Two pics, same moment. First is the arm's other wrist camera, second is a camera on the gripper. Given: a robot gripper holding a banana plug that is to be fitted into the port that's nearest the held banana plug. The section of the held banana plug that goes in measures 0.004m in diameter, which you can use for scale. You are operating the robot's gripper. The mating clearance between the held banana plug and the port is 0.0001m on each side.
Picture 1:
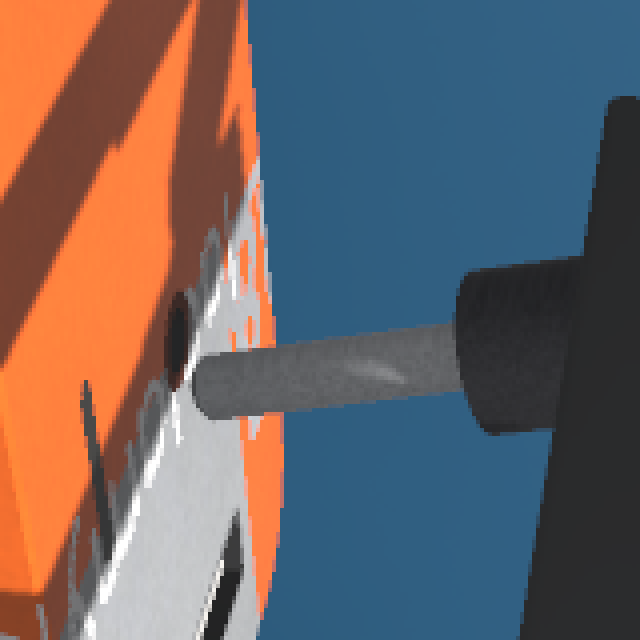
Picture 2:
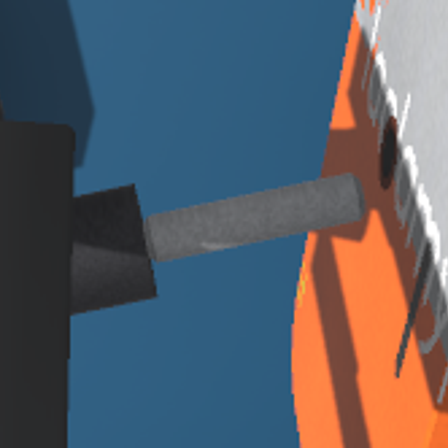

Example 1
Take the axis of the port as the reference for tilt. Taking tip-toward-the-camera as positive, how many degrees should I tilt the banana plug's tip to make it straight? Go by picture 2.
-5 degrees

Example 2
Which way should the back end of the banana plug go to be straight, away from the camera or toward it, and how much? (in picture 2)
Toward the camera, 5 degrees.

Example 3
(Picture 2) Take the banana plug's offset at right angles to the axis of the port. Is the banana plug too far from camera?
No

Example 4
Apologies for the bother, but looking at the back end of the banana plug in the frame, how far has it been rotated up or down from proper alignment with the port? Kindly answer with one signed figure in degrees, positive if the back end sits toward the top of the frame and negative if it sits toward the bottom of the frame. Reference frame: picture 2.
-16°

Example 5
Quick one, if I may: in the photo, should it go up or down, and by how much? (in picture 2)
Up, 3.6 mm

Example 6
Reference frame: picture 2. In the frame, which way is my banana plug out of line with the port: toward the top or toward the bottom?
bottom

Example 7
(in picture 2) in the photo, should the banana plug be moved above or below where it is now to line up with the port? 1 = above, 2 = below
1
